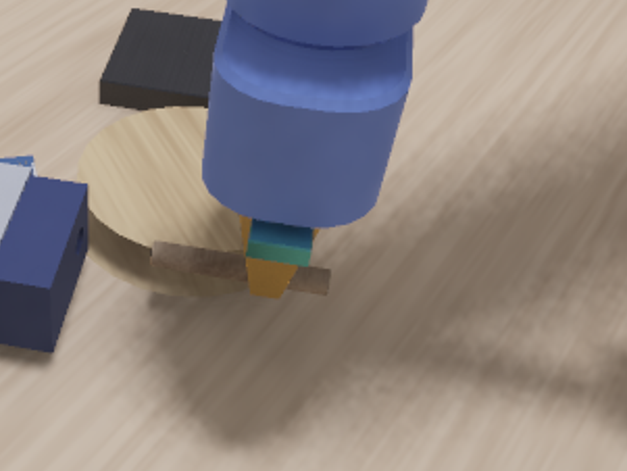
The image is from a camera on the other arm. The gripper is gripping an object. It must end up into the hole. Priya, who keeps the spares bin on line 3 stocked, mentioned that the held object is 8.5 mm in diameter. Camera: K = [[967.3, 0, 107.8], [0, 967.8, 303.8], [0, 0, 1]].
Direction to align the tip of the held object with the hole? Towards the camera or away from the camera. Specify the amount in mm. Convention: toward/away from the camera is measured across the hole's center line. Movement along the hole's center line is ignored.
Hard to tell from this view: somewhere between 3.0 mm towards and 14.0 mm away. I'd look again from closer, or from another side.
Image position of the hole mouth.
(79, 241)
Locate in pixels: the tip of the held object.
(152, 252)
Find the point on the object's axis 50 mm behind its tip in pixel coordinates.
(306, 278)
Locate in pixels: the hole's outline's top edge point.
(82, 226)
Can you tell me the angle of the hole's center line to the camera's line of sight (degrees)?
80°
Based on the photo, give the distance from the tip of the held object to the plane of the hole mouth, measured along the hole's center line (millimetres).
24.3 mm
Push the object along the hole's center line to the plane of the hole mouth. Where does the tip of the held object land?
(79, 241)
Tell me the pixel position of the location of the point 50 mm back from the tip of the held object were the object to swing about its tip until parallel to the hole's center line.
(306, 278)
